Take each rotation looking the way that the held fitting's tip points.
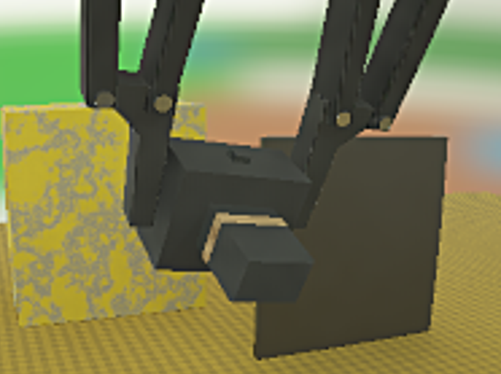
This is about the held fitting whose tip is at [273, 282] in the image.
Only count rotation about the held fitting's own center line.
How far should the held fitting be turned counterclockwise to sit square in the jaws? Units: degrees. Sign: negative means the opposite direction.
-5.0
